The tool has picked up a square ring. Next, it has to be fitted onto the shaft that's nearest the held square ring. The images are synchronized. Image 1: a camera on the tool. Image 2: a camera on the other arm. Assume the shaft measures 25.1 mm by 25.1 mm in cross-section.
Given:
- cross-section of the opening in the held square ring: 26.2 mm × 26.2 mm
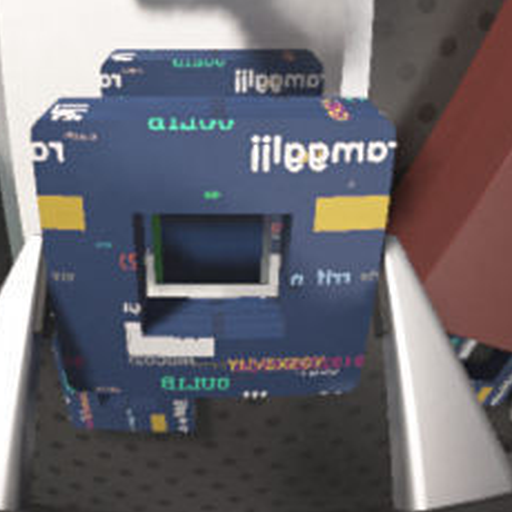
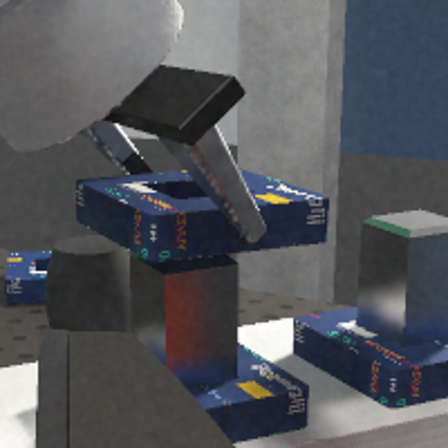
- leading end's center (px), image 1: (212, 242)
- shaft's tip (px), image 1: (211, 242)
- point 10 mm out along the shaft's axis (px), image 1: (211, 269)
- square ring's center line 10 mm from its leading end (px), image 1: (212, 270)
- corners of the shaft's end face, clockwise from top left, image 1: (158, 196), (264, 196), (260, 282), (162, 282)
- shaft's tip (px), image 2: (183, 253)
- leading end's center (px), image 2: (195, 230)
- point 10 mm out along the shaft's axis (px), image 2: (183, 222)
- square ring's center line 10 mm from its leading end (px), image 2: (196, 199)
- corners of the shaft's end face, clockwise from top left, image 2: (138, 249), (197, 241), (230, 256), (167, 266)
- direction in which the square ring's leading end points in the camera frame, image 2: [0.02, 0.96, 0.29]
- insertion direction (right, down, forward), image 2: [0.04, 0.95, 0.30]
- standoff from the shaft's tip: 6.7 mm
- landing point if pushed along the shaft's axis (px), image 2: (195, 251)
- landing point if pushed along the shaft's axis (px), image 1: (212, 224)

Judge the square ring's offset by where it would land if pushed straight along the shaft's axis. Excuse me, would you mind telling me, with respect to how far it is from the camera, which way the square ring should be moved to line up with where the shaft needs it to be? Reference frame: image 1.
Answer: Farther from the camera

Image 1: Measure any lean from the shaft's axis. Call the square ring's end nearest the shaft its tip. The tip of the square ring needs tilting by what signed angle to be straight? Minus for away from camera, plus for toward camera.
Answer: +2°

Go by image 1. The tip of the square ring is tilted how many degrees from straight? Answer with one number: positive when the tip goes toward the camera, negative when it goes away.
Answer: -2°

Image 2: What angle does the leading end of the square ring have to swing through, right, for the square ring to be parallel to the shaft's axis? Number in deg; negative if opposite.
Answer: 1
